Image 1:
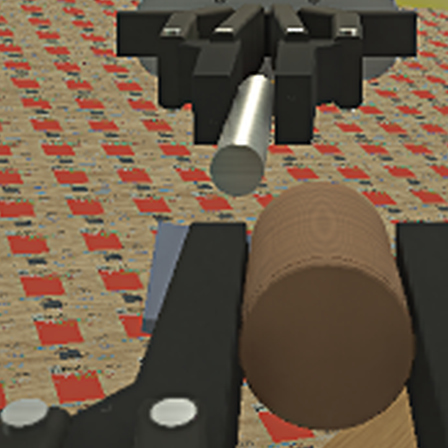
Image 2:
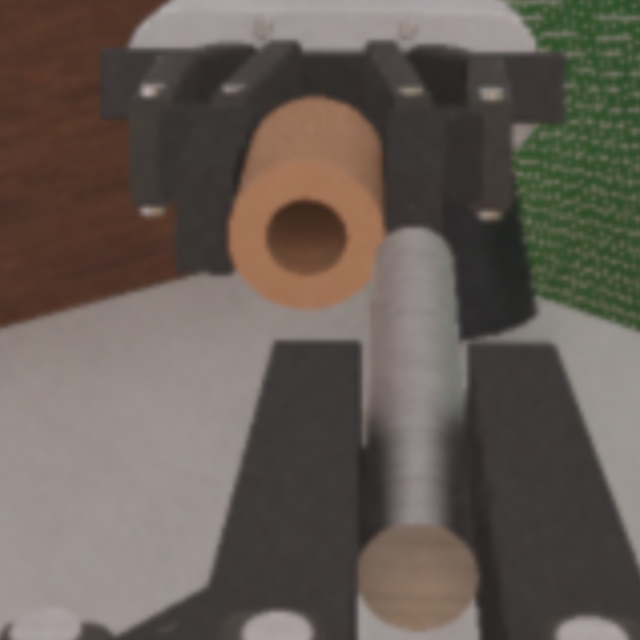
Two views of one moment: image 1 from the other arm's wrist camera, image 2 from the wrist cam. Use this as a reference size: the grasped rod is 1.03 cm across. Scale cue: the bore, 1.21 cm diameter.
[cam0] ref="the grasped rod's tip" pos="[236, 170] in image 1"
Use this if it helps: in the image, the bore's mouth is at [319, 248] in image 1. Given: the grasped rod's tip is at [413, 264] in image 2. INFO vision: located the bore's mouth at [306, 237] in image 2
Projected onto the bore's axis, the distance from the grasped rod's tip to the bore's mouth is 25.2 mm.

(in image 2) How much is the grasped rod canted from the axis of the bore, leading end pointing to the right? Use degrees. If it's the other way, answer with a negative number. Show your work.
Leading end at [413, 264]
50 mm back along its center line: [415, 457]
If it were straight, that would be at [424, 456]
The difference has a component of 9.1 px to the left
At about 10.31 px/mm, that's 9.1 / 10.31 = 0.9 mm
Its rear end leans asin(0.9 / 50) = 1° that way, so its leading end points to the right
So: 1
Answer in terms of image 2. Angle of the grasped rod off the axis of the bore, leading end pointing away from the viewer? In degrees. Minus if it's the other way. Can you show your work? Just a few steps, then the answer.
If it were straight, the grasped rod would be seen about 22° from end-on
It's seen about 22° from end-on
Its rear end leans 22 - 22 = 0°
So: 0
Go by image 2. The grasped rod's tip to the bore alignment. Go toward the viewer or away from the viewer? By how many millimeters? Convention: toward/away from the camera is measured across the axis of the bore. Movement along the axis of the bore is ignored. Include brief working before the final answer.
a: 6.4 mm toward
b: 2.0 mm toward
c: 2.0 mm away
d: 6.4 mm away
Image 2: leading end at [413, 264], bore at [306, 237]
Image 1: leading end at [236, 170], bore at [319, 248]
Let g be the gap along the axis, d the offset away from image 2's camera, and s the offset to the right in image 2
s ≈ 14.8 mm
In image 2 it looks 1.7 mm out along the axis: 0.36 g + 0.93 d - 0.09 s = 1.7
In image 1 it looks 15.4 mm out along the axis: 0.35 g - 0.94 d + 0.04 s = 15.4
Solving: g = 25.0 mm, d = -6.4 mm
So: d
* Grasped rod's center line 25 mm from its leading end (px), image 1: [245, 137]
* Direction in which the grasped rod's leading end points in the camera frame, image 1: [-0.02, 0.12, -0.99]
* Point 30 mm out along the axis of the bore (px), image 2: [295, 321]
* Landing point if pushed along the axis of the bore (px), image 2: [409, 199]
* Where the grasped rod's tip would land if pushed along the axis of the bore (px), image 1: [228, 213]
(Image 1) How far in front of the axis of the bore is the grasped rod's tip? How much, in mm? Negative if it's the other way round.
5.1
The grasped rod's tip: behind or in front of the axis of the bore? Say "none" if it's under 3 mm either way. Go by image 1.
In front
